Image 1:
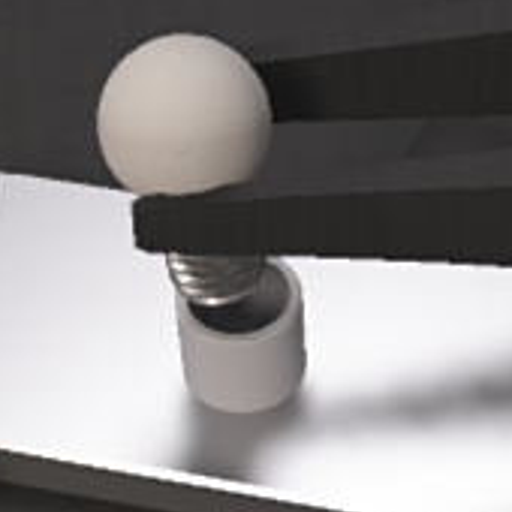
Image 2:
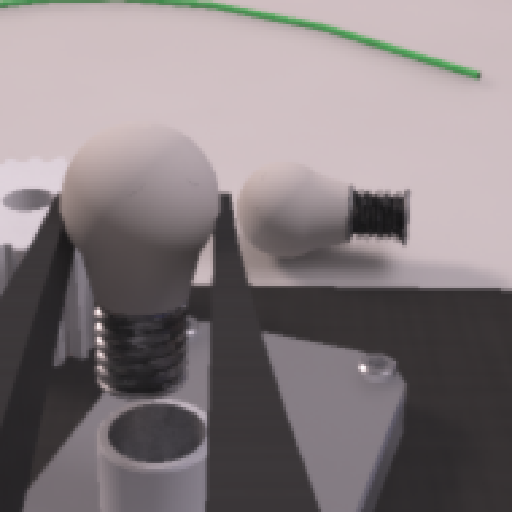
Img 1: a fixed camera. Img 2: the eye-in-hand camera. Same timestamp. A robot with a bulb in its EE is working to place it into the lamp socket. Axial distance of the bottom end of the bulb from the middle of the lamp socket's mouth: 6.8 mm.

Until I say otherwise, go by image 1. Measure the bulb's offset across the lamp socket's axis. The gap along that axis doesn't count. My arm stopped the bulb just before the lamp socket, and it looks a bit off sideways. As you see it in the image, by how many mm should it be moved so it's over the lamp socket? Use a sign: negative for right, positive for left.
-2.0 mm

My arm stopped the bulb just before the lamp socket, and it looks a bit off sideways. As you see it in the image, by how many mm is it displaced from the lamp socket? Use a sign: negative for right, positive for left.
+2.0 mm

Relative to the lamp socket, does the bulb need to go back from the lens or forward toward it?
Back from the lens, 2.0 mm.

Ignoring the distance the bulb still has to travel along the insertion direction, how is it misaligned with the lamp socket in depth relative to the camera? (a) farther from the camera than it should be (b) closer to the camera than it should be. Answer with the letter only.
b

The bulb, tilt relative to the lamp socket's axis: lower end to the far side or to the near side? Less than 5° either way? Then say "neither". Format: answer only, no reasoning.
neither

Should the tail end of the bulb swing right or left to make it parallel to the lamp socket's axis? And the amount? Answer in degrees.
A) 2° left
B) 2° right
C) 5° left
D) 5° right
D

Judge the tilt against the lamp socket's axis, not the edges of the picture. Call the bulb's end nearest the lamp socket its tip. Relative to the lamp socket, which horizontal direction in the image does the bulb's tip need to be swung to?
Left
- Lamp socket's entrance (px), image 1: (238, 294)
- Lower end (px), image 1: (219, 270)
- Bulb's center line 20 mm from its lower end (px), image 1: (191, 151)
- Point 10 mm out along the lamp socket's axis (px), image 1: (233, 238)
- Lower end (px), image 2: (141, 379)
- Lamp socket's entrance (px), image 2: (157, 432)
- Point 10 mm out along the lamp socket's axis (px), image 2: (155, 367)
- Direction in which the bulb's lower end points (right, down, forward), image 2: [-0.02, 0.94, 0.34]
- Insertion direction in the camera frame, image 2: [0.00, 0.91, 0.42]
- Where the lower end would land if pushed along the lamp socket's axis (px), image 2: (143, 422)
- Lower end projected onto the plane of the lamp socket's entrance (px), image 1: (222, 307)
